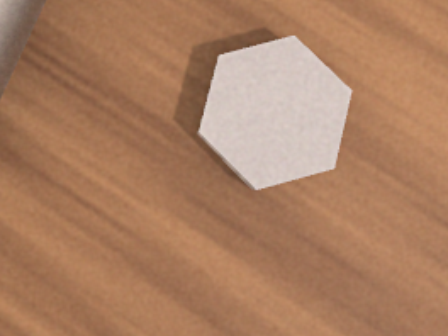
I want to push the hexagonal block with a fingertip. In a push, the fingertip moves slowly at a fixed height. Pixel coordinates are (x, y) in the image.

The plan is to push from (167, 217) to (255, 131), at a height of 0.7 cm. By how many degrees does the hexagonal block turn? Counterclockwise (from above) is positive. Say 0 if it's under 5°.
0
